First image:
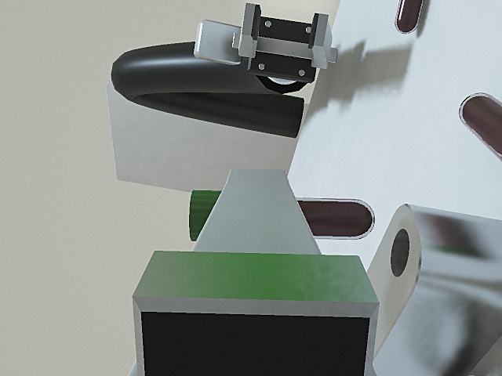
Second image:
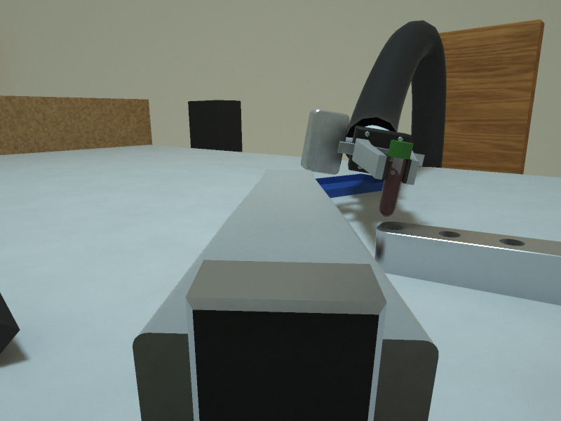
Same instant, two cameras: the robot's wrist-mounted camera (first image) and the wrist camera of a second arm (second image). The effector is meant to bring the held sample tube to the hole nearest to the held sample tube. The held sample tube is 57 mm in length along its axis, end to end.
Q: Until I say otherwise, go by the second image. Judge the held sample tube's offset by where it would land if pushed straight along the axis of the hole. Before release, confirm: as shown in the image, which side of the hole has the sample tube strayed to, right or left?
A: Left

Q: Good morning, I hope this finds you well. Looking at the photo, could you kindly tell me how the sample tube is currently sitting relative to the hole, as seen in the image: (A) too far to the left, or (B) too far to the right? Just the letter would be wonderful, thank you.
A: A

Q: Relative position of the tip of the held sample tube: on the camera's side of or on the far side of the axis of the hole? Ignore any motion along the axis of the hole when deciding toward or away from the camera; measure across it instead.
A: camera's side

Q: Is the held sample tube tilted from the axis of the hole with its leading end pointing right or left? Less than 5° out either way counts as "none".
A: left
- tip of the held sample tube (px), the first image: [374, 219]
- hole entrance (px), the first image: [399, 252]
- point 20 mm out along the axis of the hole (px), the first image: [337, 242]
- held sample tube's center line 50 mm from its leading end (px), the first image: [215, 216]
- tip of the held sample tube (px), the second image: [385, 216]
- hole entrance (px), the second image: [394, 227]
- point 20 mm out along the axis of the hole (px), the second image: [396, 202]
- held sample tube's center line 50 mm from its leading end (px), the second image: [399, 151]
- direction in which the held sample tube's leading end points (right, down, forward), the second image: [-0.15, 0.95, 0.26]
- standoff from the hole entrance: 9.4 mm
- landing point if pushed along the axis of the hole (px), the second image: [384, 228]
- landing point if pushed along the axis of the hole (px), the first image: [403, 224]
